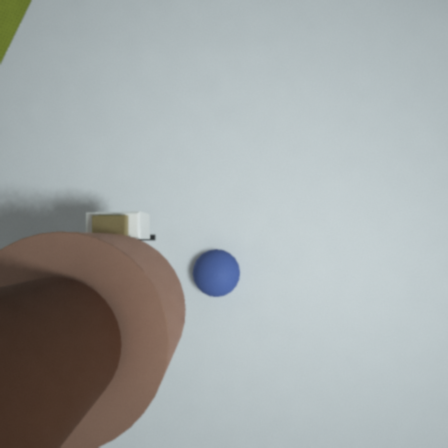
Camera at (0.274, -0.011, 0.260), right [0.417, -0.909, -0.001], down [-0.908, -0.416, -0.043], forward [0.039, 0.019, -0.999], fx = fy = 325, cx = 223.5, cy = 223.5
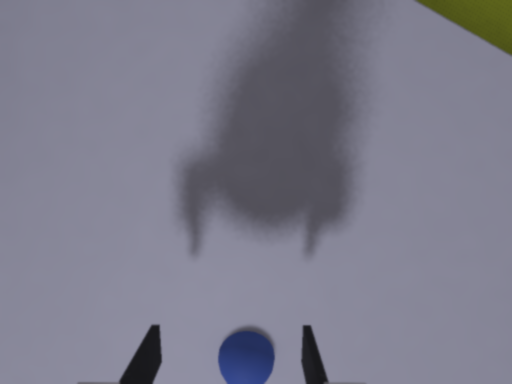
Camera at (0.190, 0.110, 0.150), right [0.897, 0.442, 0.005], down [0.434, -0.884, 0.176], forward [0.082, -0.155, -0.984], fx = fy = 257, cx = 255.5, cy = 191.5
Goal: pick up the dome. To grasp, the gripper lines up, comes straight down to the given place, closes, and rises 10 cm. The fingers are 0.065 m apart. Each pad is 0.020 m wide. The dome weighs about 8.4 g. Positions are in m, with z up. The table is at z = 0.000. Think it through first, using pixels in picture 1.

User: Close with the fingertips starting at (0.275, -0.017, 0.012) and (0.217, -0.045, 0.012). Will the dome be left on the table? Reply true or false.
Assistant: Open fingertips: (232, 239) and (233, 326)
Their height above the table: 0.012 m
Way in: clear.
The fingers overlap it by 0.006 m from their tips.
They meet a corner or a slope.
That's too steep for friction to hold.
Answer: true
